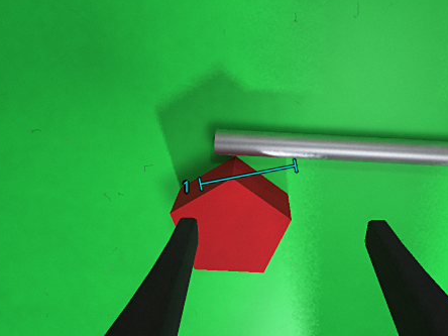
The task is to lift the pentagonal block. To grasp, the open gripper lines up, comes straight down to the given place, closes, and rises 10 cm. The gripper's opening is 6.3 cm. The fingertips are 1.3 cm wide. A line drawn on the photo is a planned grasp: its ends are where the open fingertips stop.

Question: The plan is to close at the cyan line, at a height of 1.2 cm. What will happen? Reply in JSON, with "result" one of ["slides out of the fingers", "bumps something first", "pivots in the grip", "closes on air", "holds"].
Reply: {"result": "bumps something first"}
